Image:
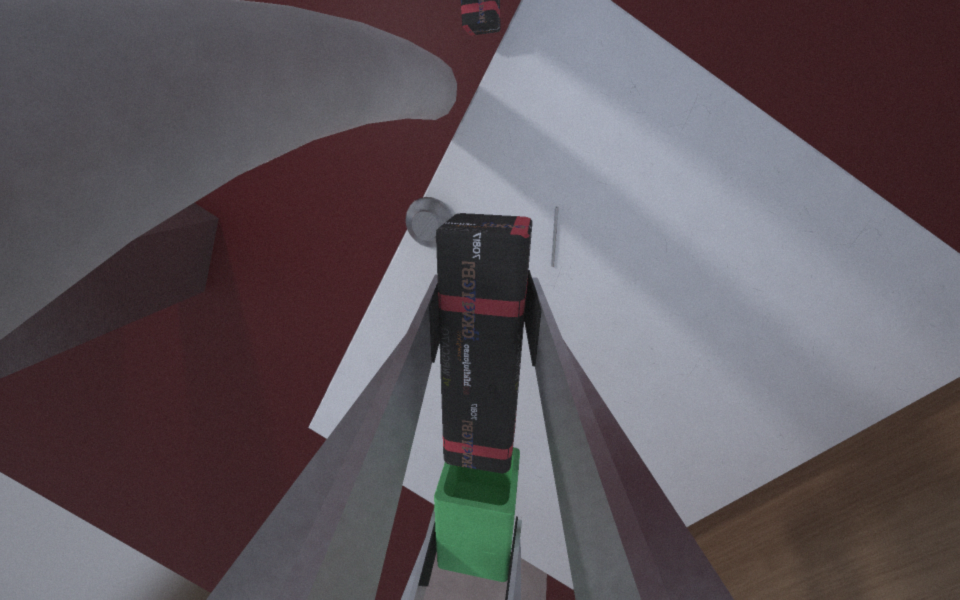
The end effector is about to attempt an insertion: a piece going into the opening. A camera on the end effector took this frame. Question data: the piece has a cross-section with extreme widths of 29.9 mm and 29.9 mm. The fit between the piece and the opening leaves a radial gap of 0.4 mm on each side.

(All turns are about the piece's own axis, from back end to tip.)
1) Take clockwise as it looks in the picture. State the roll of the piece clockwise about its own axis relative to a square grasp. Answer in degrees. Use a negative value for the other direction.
+8
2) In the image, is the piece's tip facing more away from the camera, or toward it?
away
